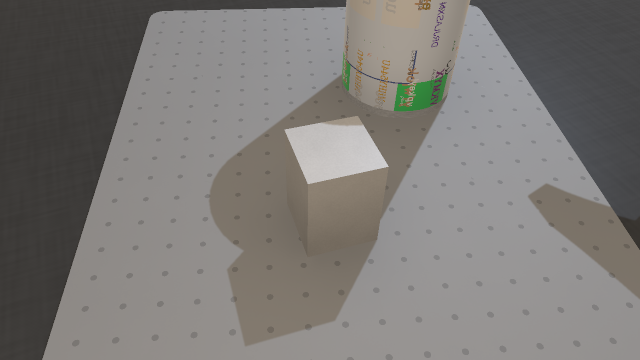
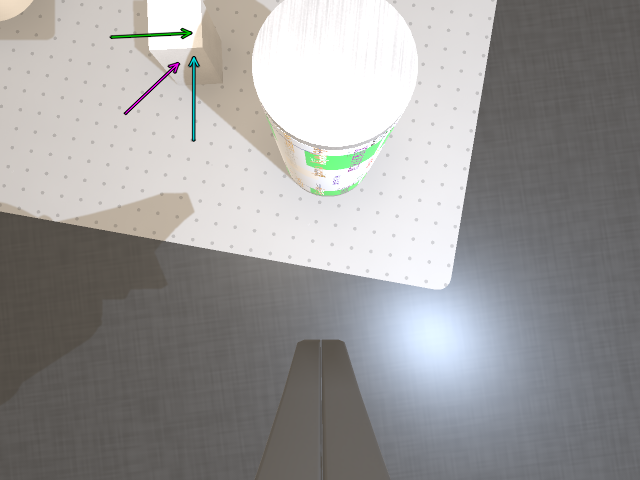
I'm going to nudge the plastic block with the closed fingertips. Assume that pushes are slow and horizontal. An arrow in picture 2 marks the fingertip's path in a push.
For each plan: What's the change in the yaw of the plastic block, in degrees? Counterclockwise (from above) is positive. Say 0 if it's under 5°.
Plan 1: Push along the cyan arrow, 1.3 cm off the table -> 0
